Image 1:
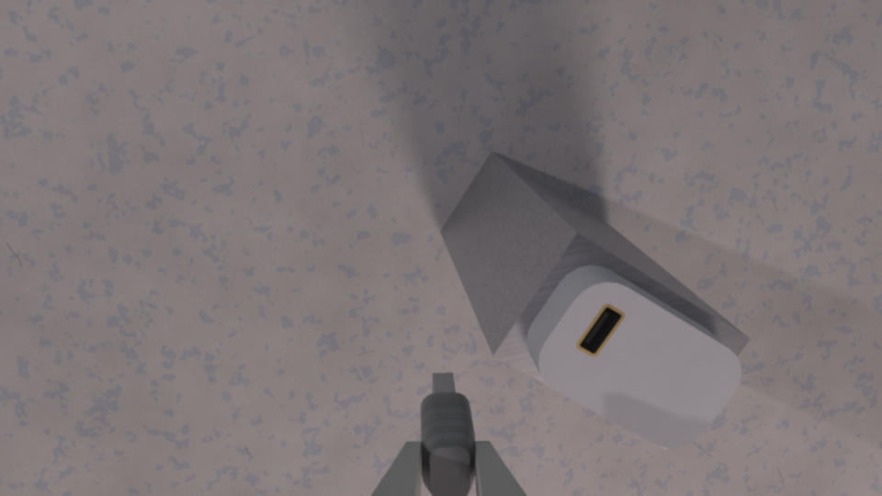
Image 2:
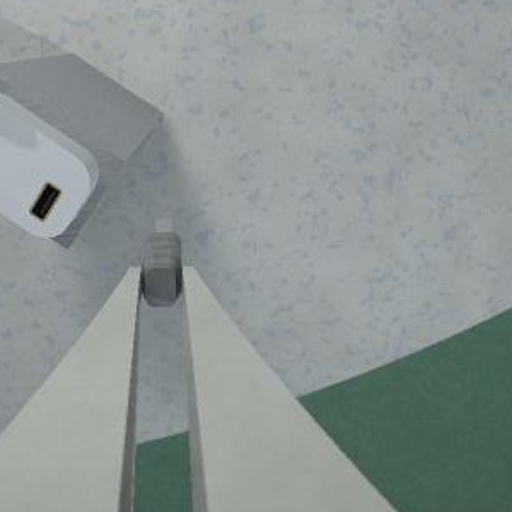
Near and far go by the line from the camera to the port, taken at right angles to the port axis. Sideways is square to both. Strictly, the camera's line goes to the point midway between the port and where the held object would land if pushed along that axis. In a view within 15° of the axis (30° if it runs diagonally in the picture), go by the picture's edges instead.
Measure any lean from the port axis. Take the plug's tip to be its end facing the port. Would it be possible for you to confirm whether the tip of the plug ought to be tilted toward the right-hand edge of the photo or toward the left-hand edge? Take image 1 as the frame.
It ought to be tilted toward the left-hand edge.

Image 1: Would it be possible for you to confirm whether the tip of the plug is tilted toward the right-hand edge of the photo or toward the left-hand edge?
It is tilted toward the right-hand edge.

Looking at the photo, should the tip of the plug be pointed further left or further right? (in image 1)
It should be pointed further left.

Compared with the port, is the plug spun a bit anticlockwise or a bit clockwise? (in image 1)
anticlockwise

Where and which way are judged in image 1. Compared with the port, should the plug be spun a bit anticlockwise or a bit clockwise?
clockwise

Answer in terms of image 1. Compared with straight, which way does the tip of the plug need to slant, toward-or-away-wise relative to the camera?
Toward the camera

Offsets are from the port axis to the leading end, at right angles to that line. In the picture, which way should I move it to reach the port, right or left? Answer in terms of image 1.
right

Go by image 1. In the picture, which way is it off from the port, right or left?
left
